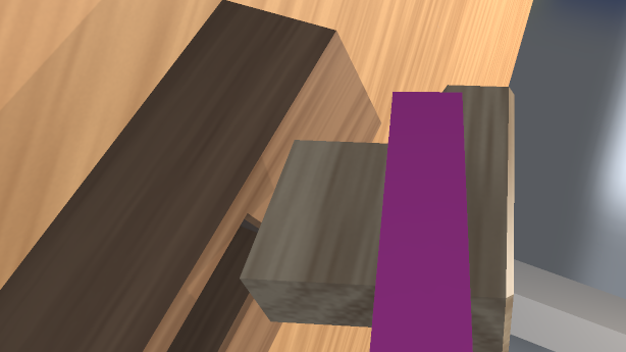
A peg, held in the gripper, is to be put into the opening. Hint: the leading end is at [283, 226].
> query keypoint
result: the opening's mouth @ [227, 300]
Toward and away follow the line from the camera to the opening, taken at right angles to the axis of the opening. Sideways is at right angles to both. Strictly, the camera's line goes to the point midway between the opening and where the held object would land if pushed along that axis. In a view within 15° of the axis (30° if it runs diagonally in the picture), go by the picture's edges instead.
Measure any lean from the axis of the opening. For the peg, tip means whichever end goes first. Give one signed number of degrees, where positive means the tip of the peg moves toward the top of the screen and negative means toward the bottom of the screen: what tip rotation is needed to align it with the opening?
17
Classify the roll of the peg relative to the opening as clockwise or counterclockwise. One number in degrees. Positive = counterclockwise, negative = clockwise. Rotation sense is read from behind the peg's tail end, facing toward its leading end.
-15
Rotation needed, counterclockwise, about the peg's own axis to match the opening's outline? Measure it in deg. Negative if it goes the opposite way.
15
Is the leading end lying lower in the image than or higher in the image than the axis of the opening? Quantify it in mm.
Higher, 14.7 mm
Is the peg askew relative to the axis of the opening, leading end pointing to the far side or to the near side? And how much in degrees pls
Near side, 3 degrees
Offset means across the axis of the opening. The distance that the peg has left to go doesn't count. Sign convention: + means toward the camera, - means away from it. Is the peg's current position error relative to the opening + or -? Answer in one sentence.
The error is +.
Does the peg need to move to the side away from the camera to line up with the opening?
Yes
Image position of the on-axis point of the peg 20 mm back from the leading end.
[393, 232]
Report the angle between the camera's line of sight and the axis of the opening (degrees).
62 degrees
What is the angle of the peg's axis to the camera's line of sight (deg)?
68 degrees
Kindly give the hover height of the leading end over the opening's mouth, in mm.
9.3 mm
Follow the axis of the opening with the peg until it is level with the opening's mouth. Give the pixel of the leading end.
[239, 210]
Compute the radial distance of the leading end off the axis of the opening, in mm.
18.9 mm
